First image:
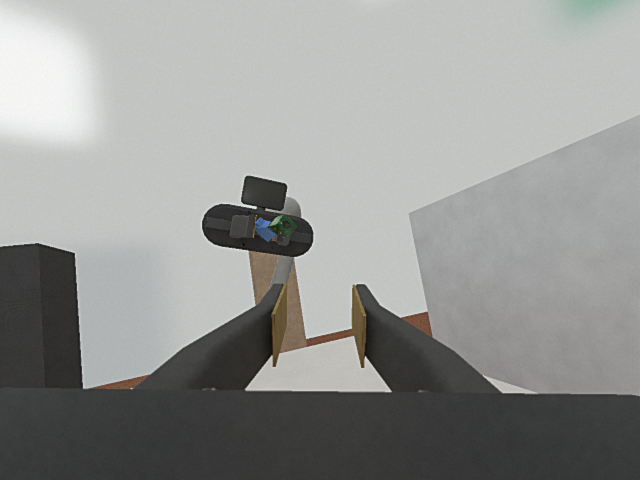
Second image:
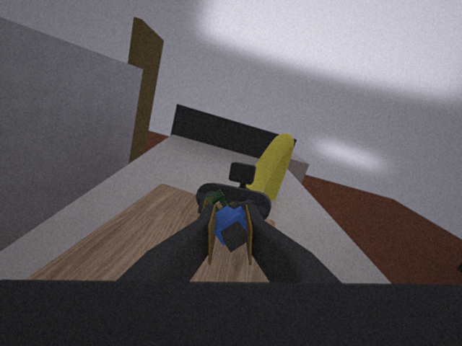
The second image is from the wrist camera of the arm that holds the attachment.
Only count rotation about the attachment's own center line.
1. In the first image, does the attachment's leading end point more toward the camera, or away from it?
toward
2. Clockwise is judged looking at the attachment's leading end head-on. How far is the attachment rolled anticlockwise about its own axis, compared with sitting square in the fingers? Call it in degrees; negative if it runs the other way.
-30
